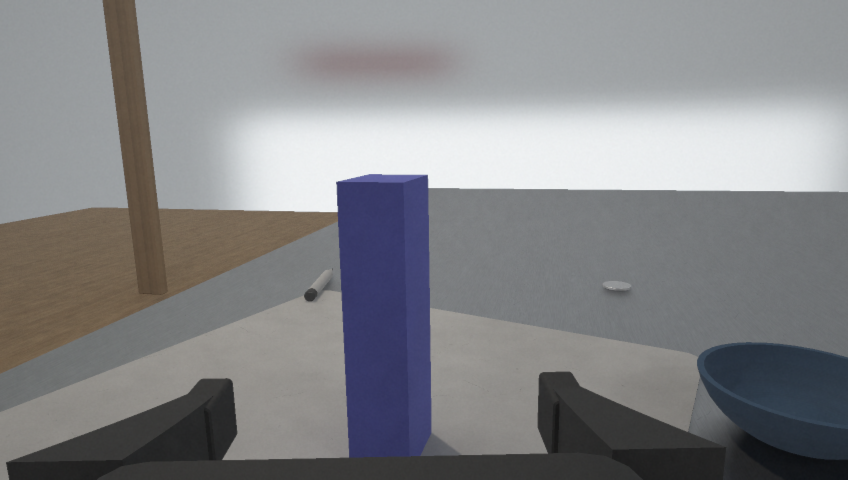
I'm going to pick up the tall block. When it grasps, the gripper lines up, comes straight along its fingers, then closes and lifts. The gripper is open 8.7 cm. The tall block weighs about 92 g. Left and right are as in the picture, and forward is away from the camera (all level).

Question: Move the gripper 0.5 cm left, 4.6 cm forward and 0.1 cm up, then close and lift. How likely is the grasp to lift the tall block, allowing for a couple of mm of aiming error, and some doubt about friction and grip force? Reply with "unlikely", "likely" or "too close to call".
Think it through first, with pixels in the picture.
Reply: Open fingertips: (262, 342) and (498, 338)
Their height above the table: 6.0 cm
Way in: clear.
Between the pads: nothing. They close 0.5 cm short of it.
Answer: unlikely
